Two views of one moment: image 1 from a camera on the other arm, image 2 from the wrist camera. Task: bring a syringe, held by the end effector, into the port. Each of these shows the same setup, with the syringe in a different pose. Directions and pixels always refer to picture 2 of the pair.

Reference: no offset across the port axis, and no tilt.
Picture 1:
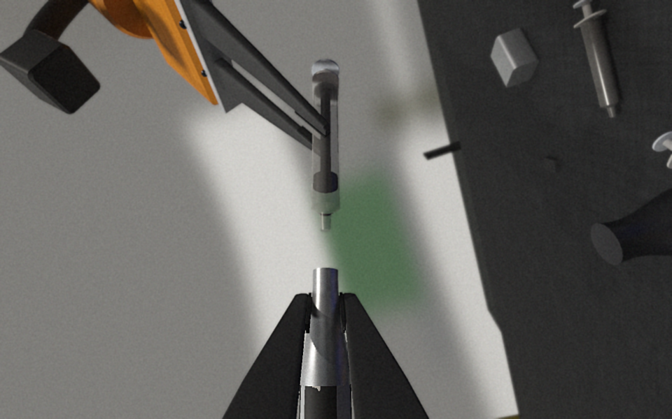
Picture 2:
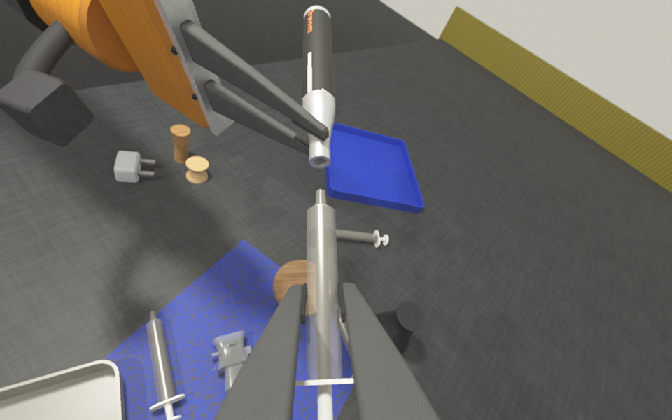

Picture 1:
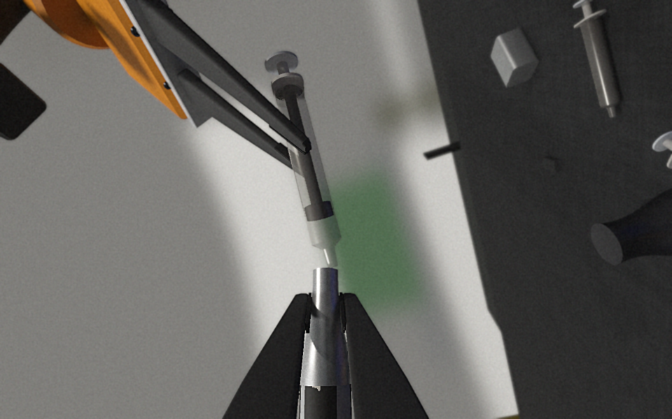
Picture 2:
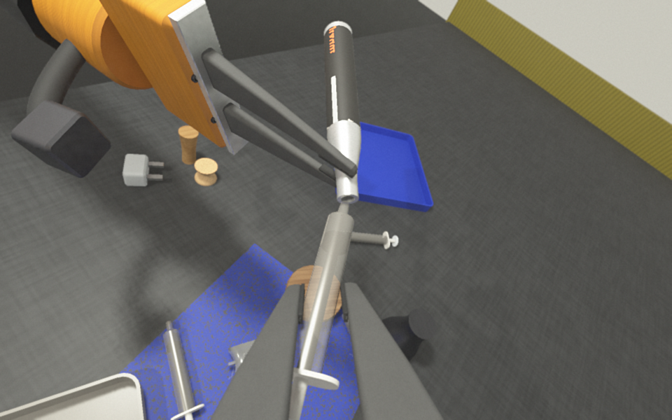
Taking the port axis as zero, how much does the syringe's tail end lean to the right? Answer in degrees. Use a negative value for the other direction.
-13

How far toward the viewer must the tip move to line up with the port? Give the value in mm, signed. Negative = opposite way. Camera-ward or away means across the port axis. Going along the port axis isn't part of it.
3

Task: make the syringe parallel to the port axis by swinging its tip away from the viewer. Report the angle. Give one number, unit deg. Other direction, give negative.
-16

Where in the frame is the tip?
[345, 204]

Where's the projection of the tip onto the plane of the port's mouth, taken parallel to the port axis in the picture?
[345, 202]

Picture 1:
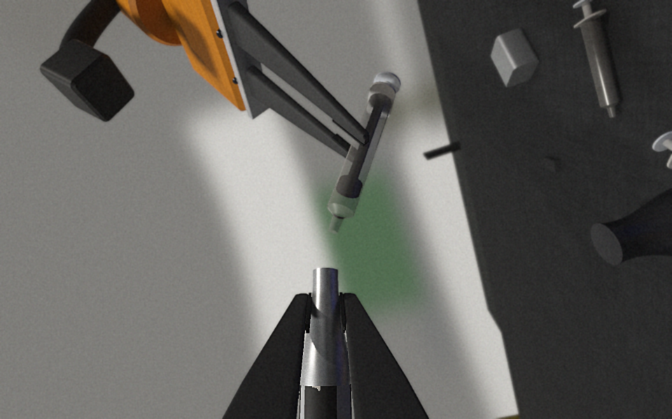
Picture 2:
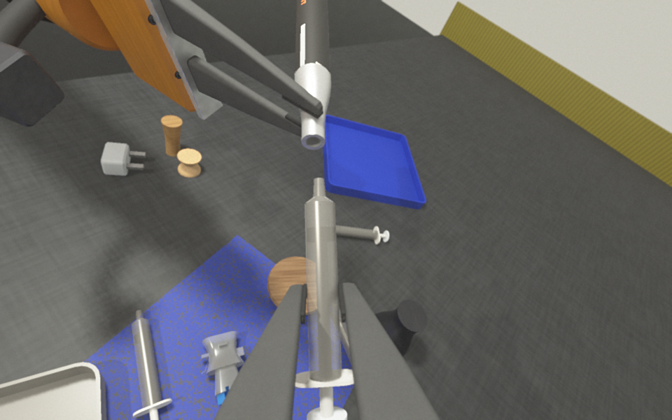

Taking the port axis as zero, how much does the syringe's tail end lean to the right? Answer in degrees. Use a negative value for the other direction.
1

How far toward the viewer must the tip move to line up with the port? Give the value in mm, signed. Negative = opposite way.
3

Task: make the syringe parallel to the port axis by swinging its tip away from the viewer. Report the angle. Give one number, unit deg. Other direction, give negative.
19

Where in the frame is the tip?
[318, 179]

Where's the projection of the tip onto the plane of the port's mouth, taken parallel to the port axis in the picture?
[318, 146]

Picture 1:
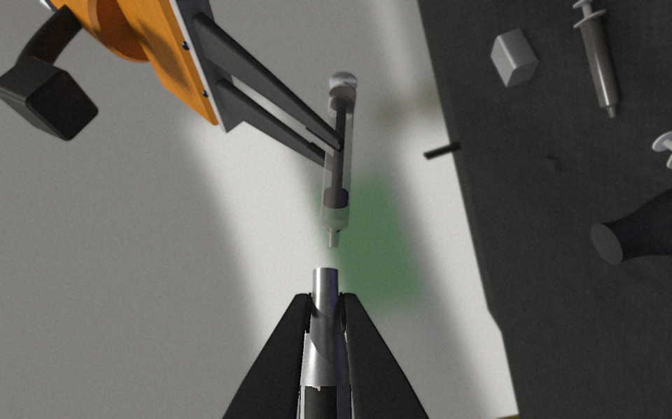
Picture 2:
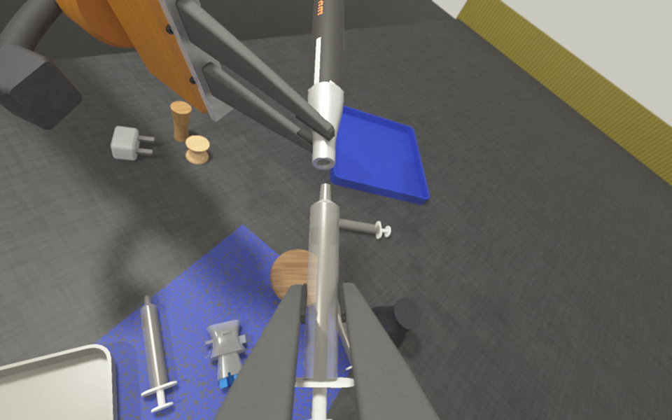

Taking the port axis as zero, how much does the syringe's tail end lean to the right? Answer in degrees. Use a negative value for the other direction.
0

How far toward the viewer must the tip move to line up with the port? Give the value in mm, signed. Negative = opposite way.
3

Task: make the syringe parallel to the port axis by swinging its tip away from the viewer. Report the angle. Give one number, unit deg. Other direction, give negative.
4

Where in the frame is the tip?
[325, 185]

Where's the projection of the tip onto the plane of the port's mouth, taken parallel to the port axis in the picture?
[326, 167]

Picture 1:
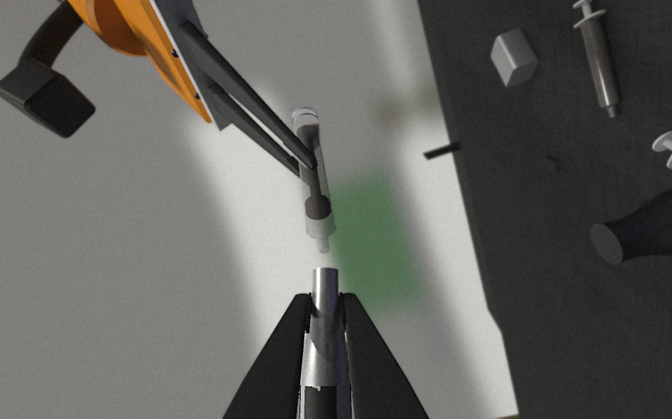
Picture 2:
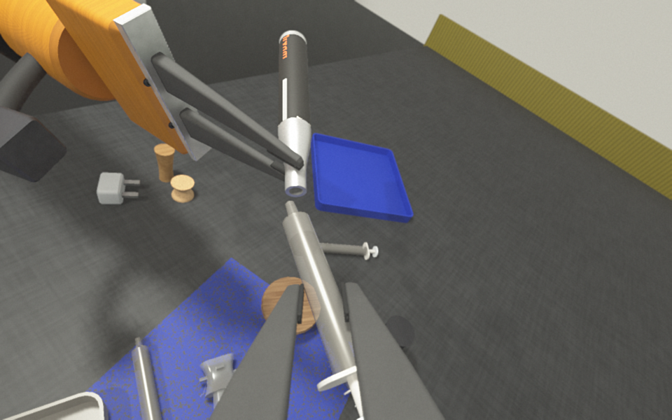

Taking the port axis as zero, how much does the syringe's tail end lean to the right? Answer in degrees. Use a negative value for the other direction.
15

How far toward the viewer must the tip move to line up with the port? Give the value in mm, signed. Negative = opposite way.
0

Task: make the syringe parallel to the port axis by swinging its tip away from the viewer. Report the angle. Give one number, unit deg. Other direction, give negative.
-9

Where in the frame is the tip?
[289, 203]

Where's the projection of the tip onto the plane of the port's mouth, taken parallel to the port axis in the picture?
[289, 191]

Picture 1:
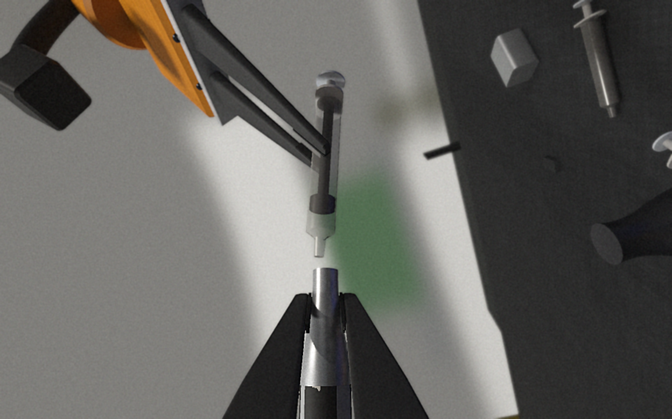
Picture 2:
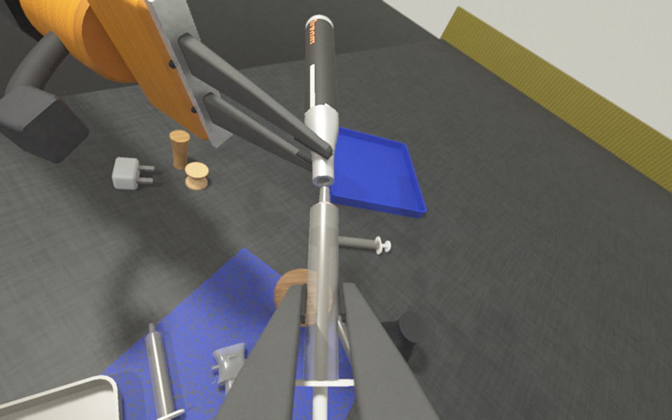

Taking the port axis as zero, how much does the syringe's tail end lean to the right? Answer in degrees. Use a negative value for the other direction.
-3

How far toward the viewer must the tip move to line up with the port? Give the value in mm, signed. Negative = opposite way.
-3

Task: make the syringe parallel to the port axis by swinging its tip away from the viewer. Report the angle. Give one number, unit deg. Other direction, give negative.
3

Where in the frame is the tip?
[324, 188]

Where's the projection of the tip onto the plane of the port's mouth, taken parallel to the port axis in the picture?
[324, 178]
